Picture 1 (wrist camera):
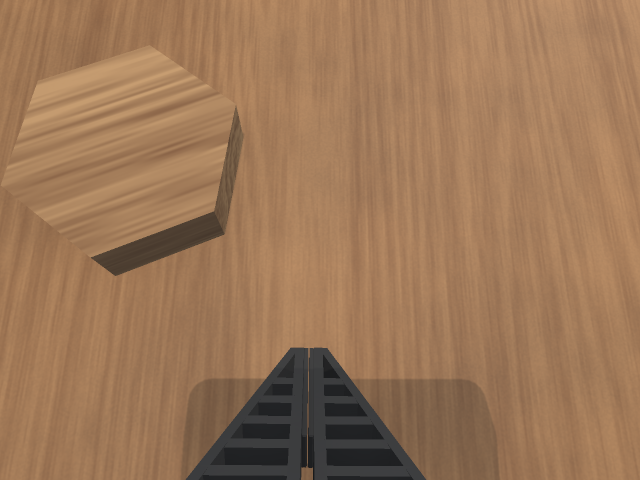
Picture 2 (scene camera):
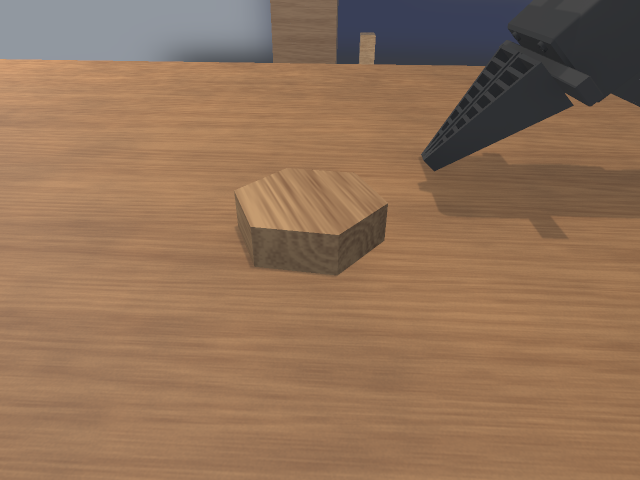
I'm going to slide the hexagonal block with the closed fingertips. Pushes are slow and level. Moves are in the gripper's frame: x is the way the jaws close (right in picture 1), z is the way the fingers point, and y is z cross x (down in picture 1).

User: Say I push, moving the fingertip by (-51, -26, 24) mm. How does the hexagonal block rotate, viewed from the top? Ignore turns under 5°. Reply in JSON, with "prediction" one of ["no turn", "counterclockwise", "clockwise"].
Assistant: {"prediction": "clockwise"}
